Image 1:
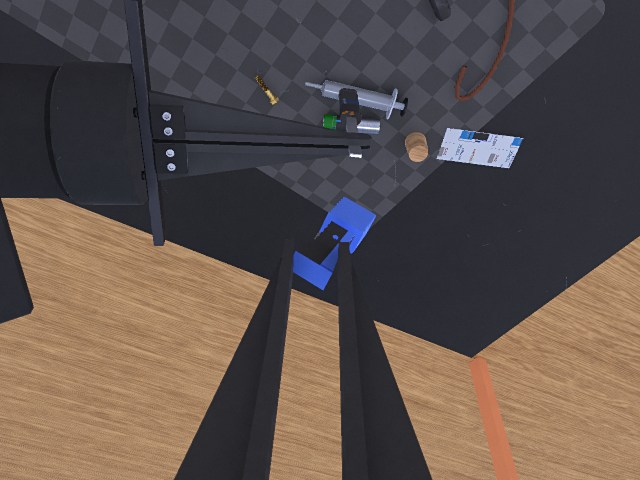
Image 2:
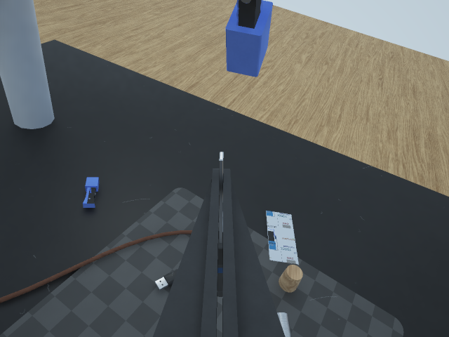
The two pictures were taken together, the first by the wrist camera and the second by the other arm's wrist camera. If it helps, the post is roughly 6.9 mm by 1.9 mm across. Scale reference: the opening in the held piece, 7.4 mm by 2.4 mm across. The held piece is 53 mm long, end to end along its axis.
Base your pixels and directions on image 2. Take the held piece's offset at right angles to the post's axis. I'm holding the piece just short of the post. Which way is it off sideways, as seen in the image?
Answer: Right.

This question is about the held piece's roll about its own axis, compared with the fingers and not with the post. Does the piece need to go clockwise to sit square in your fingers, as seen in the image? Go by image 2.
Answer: No

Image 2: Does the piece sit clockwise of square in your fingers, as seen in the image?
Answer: Yes

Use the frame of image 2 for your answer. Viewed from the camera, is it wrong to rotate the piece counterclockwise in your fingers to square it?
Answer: No

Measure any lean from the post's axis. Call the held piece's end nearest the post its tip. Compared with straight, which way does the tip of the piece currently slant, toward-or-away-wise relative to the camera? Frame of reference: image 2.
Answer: Away from the camera

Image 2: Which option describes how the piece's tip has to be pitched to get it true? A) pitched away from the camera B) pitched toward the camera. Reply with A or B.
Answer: B

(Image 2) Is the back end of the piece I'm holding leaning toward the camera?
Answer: Yes.

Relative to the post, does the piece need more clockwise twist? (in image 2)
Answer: No.

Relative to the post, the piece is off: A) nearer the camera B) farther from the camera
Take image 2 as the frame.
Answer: A
